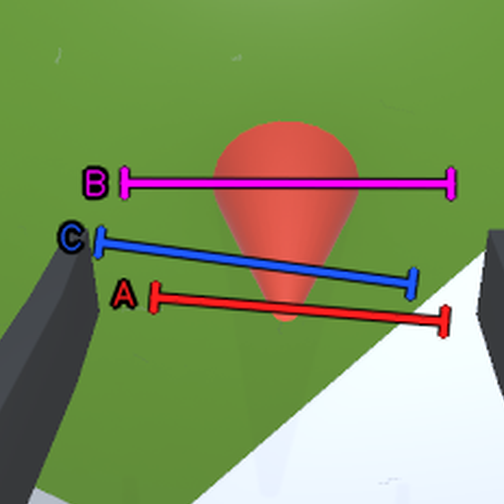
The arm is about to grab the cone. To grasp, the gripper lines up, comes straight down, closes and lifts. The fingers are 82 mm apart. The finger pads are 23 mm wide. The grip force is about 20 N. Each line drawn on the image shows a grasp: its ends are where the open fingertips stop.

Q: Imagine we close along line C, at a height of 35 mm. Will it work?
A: Yes.
